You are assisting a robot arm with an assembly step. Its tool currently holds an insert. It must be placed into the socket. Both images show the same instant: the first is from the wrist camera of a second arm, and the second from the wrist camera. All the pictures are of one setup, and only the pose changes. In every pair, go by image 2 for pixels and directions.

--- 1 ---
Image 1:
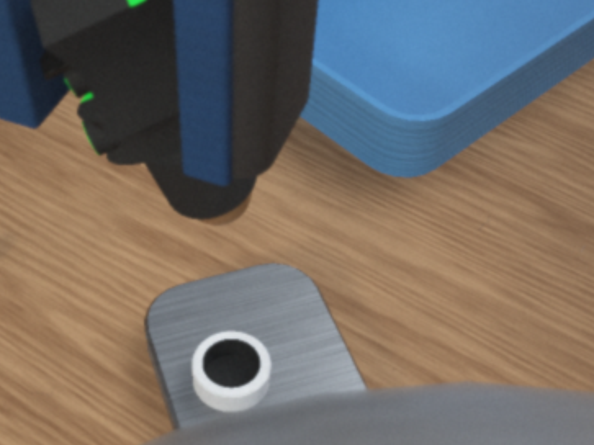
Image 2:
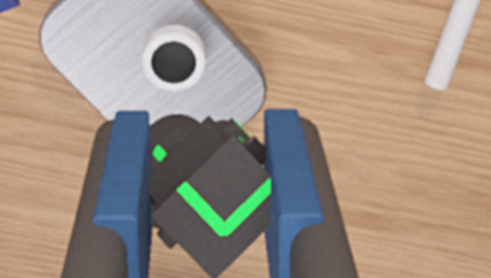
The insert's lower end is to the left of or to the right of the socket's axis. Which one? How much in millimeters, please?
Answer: right, 1 mm
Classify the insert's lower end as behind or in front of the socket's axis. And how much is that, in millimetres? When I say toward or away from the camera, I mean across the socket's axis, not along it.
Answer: in front, 3 mm
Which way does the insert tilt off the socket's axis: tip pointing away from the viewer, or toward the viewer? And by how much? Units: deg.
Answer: away, 15 degrees

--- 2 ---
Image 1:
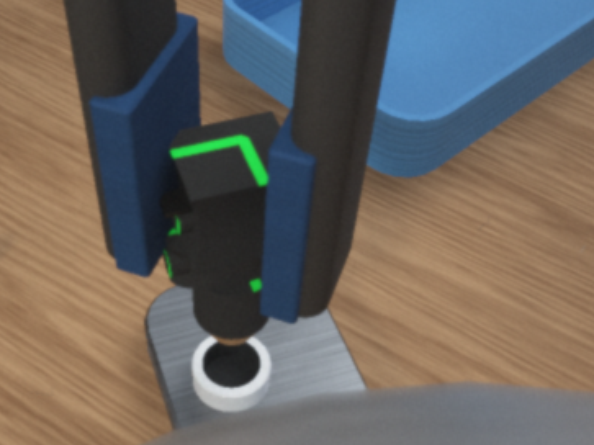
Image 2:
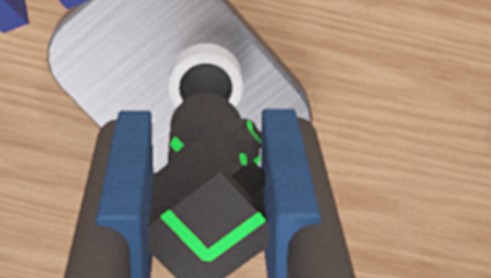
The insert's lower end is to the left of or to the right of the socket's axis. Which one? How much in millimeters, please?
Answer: 0 mm
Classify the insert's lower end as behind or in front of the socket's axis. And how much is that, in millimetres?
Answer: 0 mm
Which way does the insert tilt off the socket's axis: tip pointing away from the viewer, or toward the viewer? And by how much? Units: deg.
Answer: 0 degrees

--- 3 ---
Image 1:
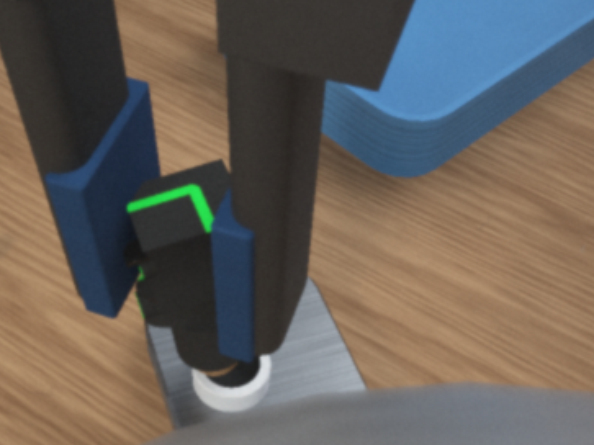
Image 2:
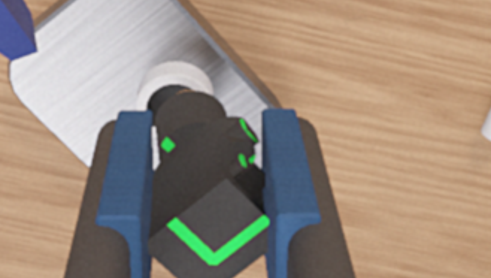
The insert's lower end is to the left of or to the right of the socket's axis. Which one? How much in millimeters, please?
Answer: right, 3 mm
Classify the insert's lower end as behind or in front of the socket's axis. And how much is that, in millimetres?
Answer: in front, 1 mm
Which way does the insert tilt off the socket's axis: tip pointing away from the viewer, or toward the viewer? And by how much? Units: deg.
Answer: away, 2 degrees

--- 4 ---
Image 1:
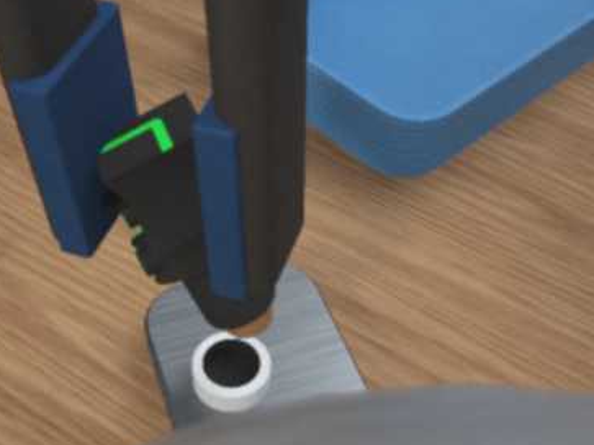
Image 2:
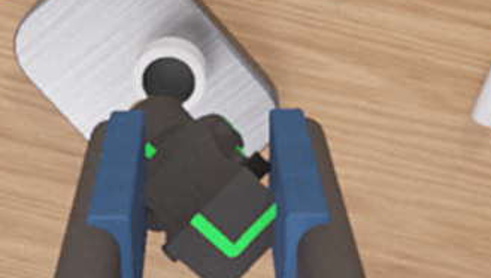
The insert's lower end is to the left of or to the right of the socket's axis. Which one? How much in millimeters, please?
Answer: left, 3 mm
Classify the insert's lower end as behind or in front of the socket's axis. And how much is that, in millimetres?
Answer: behind, 3 mm
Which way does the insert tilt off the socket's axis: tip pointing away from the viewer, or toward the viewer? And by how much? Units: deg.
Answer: away, 7 degrees

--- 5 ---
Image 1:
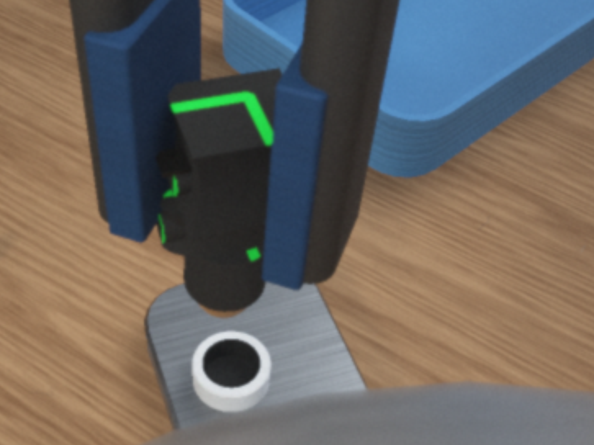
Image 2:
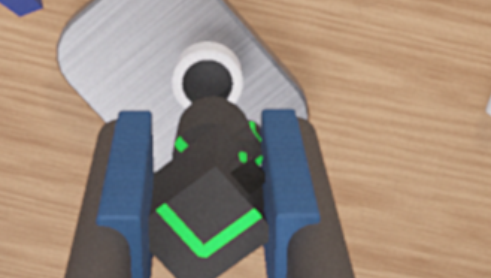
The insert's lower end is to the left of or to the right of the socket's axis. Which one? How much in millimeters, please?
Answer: right, 2 mm
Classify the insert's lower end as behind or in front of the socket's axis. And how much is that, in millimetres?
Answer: in front, 1 mm

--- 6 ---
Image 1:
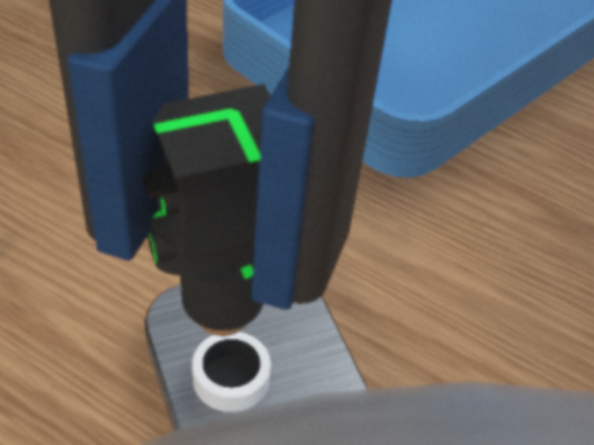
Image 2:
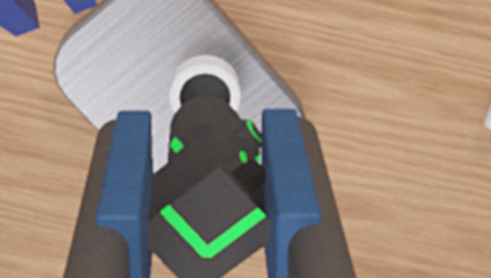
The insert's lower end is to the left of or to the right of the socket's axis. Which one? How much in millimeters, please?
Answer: 0 mm
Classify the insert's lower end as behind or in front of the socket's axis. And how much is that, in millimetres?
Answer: in front, 5 mm
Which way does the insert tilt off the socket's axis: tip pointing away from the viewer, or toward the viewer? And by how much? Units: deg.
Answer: 0 degrees
